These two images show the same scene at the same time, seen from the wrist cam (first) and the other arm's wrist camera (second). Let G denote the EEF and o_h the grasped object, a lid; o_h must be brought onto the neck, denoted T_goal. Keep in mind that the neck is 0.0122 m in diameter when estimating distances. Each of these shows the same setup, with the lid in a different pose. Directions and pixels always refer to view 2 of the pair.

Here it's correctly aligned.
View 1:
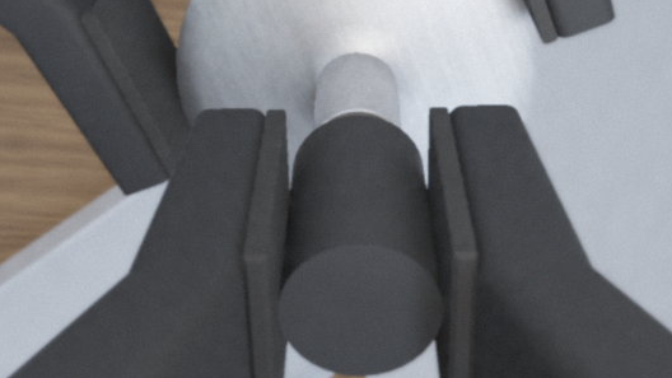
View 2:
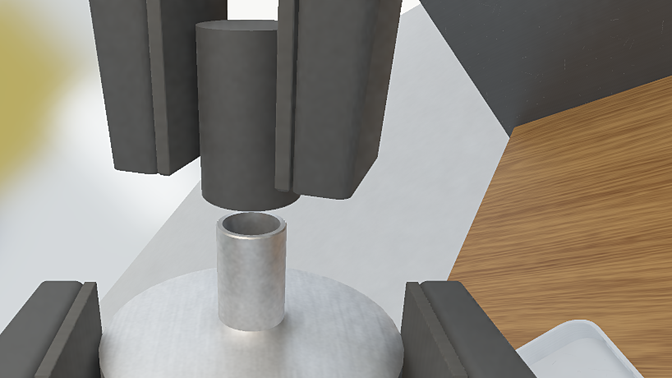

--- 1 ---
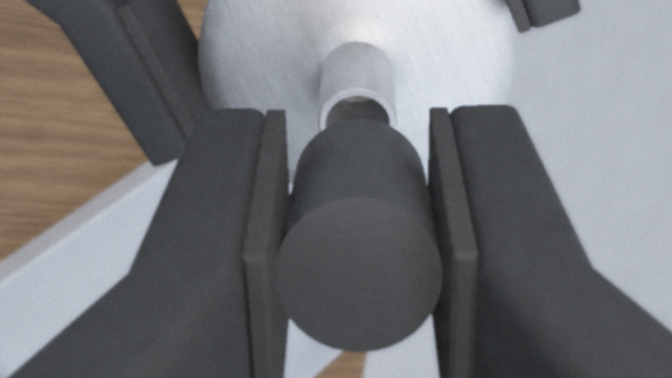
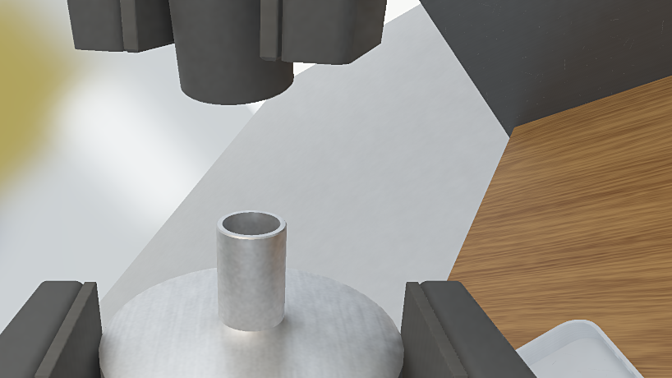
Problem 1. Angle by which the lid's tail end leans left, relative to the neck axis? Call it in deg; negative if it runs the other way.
+4
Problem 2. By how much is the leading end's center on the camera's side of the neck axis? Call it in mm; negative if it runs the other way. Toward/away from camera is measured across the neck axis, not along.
+4.9
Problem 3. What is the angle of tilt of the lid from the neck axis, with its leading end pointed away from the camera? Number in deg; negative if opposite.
+11
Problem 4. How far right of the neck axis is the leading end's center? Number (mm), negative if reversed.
-2.1
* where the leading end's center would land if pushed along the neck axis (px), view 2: (238, 235)
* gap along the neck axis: 24.6 mm

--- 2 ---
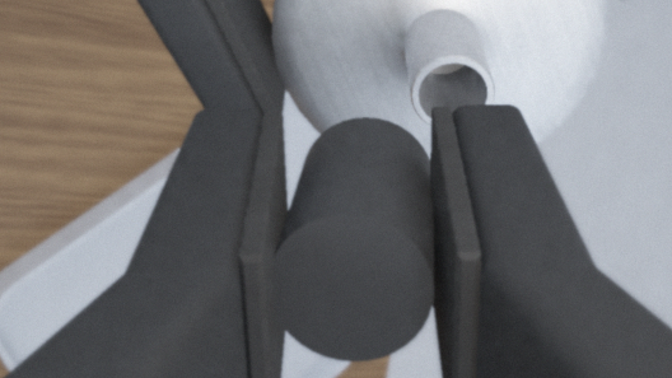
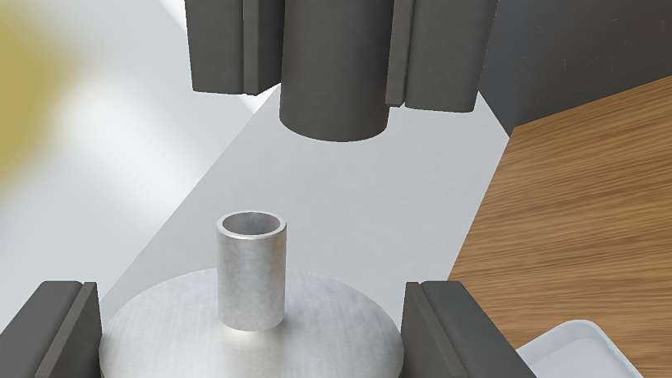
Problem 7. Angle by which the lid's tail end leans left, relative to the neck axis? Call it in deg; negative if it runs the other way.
-2
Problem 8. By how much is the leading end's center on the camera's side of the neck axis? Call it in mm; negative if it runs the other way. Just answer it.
+1.6
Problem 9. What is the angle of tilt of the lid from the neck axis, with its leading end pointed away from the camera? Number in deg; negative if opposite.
+9
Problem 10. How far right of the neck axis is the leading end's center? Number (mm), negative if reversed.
+12.7
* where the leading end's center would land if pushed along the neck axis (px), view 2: (326, 228)
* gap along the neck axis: 18.4 mm

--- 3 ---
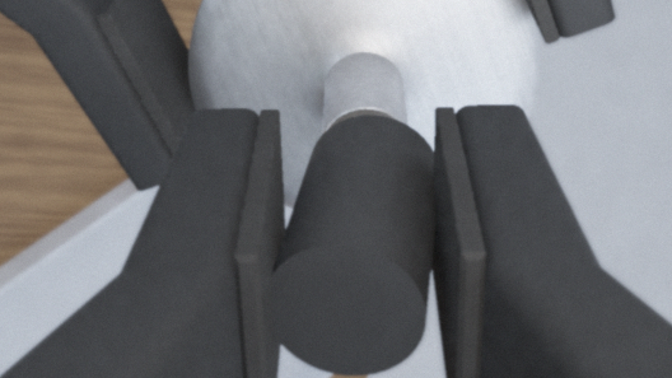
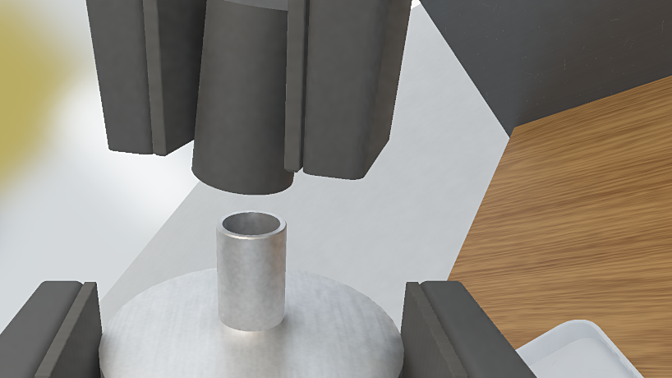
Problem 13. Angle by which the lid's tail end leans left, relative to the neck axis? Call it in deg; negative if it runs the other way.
-7
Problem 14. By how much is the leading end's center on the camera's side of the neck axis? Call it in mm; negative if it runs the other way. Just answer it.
+1.2
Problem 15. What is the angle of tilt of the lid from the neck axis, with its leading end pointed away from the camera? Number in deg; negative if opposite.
+3
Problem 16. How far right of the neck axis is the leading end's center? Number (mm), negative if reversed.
-1.5
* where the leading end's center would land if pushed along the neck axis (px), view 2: (242, 225)
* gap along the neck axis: 9.1 mm

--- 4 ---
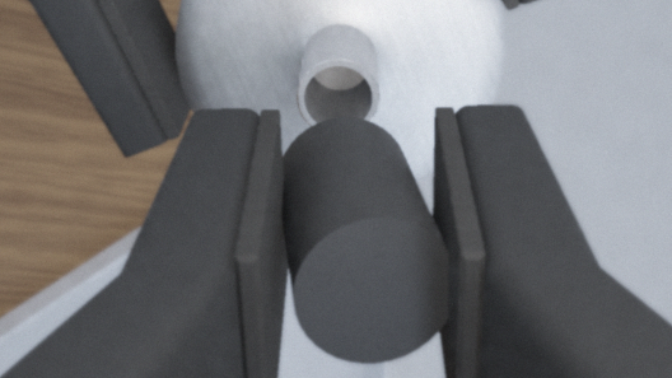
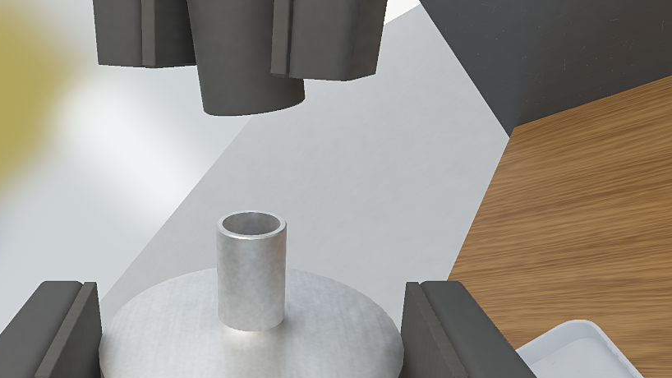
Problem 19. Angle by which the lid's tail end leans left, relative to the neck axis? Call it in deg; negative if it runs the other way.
+7
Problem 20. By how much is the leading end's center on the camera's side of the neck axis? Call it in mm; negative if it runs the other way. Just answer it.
-3.4
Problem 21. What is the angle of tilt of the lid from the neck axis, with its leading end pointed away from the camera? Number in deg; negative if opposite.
-3
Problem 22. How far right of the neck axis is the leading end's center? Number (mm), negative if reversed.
+0.5
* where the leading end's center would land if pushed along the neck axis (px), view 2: (254, 215)
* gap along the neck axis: 19.4 mm

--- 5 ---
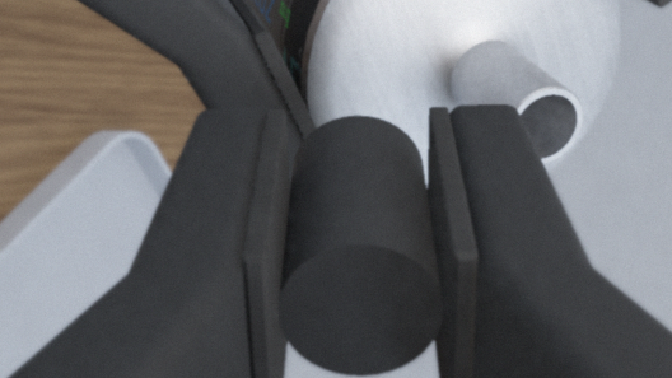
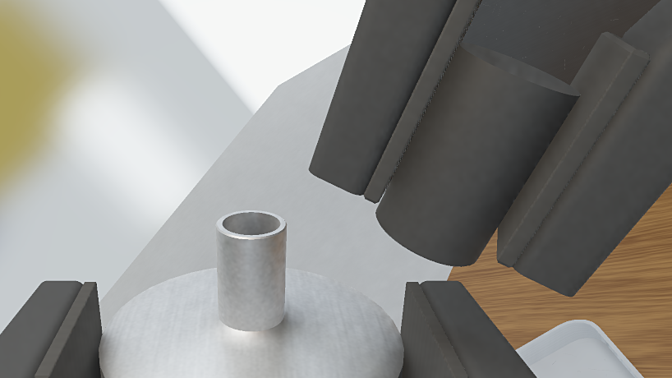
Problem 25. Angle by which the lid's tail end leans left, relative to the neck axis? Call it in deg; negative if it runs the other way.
-19
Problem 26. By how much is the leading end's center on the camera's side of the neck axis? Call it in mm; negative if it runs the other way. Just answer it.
+7.0
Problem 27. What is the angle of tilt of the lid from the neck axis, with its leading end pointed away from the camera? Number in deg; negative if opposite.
+4
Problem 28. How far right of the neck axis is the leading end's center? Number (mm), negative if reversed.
+27.9
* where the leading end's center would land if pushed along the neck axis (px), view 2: (423, 251)
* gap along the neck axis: 2.8 mm
